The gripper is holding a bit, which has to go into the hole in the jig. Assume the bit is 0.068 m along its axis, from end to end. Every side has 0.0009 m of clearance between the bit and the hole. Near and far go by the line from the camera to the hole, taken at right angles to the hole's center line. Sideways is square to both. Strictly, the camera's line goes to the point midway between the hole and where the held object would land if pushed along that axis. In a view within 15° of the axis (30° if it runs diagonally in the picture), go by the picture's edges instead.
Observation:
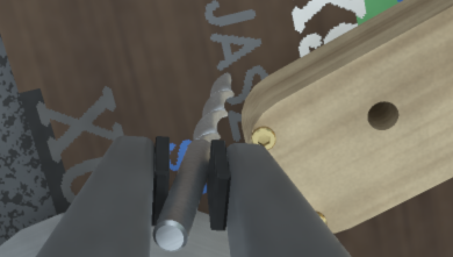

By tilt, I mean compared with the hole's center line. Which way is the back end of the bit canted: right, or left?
It's canted left.
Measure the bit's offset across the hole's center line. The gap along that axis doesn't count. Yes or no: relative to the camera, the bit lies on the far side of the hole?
No
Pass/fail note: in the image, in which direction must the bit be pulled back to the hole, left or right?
Right
